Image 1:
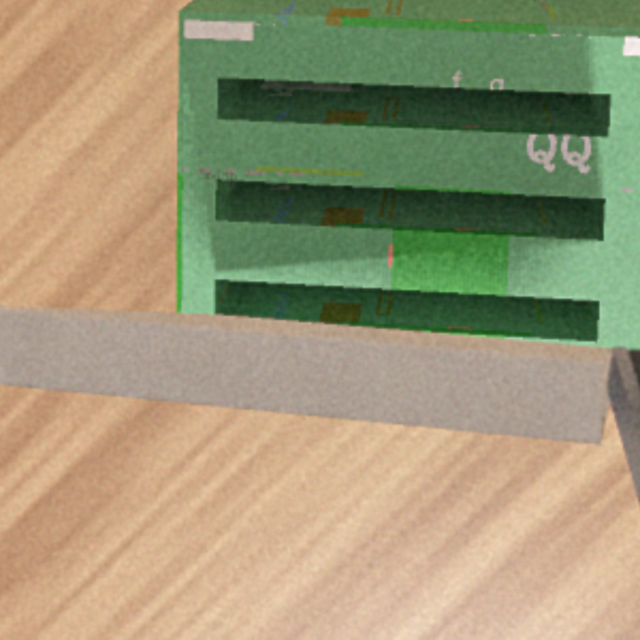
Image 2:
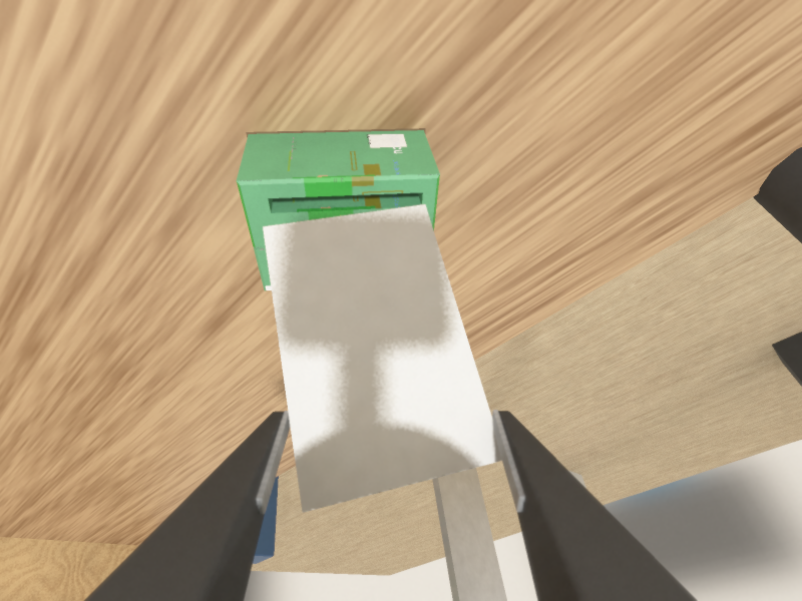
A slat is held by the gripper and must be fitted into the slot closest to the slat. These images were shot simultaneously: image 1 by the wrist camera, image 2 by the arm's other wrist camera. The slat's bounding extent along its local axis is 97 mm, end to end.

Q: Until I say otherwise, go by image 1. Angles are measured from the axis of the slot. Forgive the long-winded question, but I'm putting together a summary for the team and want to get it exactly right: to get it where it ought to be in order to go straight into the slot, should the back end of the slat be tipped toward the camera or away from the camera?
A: Away
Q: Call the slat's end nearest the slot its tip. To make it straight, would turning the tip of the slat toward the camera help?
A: Yes
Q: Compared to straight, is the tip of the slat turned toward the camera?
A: No
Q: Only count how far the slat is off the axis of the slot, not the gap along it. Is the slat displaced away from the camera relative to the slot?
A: Yes
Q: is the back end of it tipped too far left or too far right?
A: left
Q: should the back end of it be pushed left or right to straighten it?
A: right
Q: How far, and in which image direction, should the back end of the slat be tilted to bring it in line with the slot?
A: 9° to the right
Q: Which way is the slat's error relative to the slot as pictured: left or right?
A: Right
